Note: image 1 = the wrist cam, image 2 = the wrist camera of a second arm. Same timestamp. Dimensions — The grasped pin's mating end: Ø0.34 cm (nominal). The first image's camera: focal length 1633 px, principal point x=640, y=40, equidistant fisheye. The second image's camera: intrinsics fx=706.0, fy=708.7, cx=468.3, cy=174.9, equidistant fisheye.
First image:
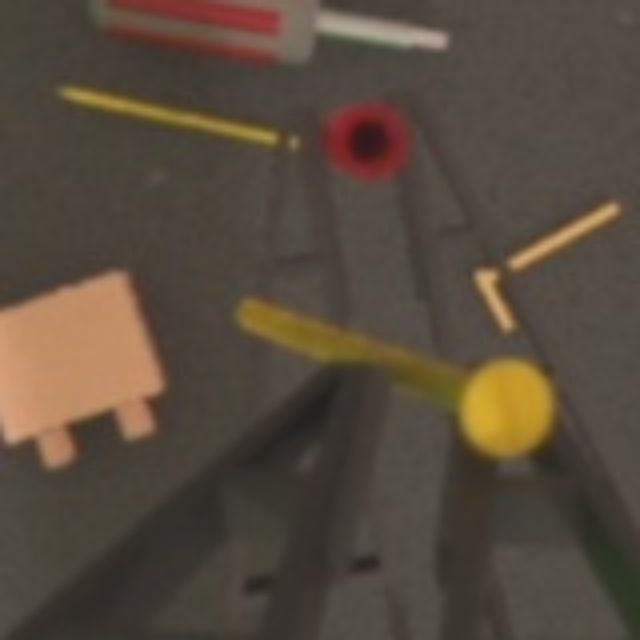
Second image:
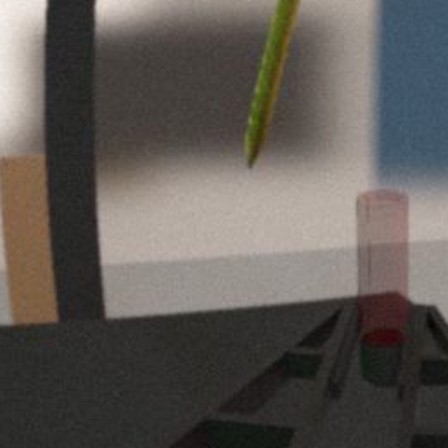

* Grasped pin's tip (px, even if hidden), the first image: x=239, y=310
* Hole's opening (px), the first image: x=369, y=142
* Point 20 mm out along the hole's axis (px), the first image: x=382, y=144
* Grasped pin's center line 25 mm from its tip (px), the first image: x=297, y=332
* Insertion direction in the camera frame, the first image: [-0.24, 0.05, 0.97]
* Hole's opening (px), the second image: x=382, y=195
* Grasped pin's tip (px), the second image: x=249, y=168
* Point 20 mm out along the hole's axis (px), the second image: x=383, y=88
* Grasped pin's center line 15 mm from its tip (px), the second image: x=268, y=80
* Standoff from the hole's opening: 8.5 mm
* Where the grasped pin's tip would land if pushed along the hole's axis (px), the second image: x=251, y=218
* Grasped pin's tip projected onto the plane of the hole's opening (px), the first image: x=239, y=302
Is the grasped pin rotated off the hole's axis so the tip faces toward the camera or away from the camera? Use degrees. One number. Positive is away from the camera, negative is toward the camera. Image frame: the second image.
5
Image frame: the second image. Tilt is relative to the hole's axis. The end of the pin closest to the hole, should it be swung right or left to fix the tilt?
It should be swung right.
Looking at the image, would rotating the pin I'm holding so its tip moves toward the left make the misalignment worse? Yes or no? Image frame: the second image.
Yes
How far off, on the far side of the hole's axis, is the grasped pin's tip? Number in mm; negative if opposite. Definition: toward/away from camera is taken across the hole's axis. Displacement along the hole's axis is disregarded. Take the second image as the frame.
-12.8
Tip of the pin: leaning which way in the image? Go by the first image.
Left
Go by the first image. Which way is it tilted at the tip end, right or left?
left
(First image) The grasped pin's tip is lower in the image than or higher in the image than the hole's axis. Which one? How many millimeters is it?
20.6 mm lower
